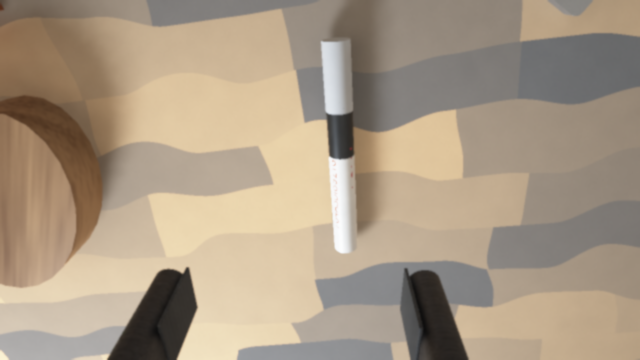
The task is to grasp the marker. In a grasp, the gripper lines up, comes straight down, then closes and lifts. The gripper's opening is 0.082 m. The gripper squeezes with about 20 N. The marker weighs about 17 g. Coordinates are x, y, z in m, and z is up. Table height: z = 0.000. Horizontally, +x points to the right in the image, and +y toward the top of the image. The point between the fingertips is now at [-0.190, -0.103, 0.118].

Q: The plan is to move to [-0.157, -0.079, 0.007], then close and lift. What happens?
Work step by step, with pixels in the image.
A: Open fingertips: [296, 132] and [430, 131]
Their height above the table: 0.007 m
Way in: clear.
The fingers overlap it by 0.010 m from their tips.
Width at the pads: 0.016 m
Once gripped, the pads press on it head-on.
Weight: about 17 g
Center of mass: [341, 155], 0.015 m horizontally from the middle of where it's gripped
The pads can hold that.
Answer: It's held firmly, and lifts cleanly.
